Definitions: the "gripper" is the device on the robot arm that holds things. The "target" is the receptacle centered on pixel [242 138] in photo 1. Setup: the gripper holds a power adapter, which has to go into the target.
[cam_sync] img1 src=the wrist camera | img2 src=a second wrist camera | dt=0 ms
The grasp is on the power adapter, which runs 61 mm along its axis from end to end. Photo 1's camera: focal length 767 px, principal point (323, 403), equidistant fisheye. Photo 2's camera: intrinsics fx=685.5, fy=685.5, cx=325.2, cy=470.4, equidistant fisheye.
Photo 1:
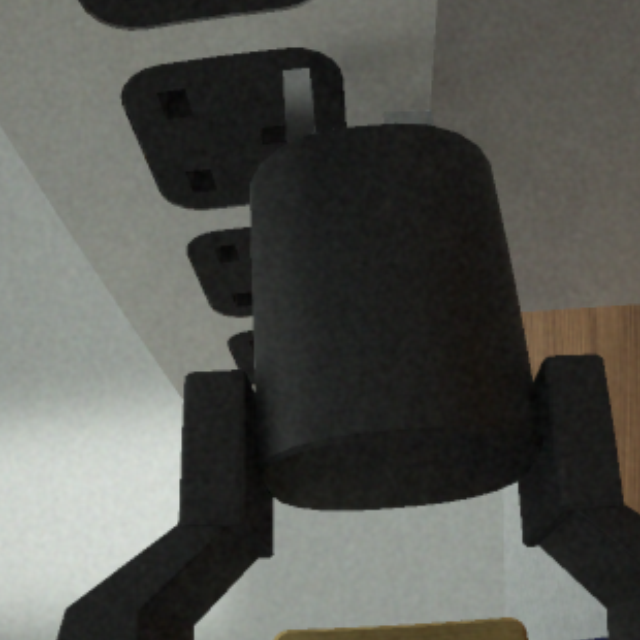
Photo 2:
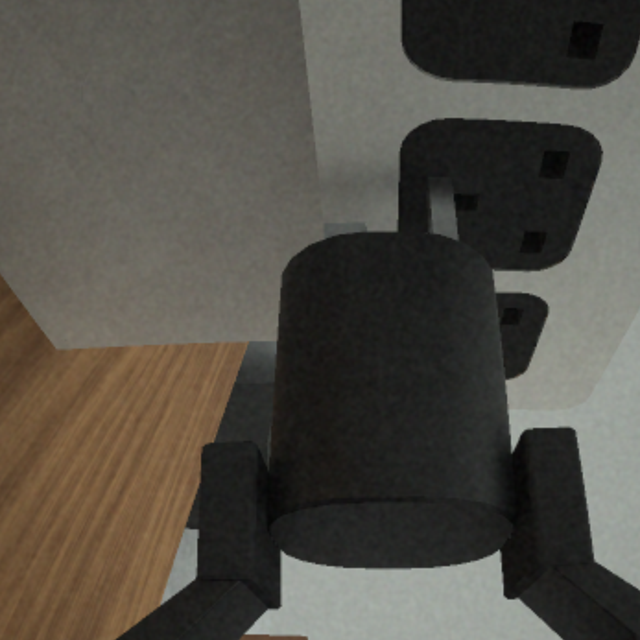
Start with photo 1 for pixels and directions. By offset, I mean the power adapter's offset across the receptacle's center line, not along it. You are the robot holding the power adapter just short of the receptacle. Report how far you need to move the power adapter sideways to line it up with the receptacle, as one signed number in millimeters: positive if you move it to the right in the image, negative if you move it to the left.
-20.3 mm
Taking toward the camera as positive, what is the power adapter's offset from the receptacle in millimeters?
5.5 mm
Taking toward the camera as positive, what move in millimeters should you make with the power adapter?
-5.5 mm
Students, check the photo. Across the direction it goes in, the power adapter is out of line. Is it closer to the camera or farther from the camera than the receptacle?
Closer
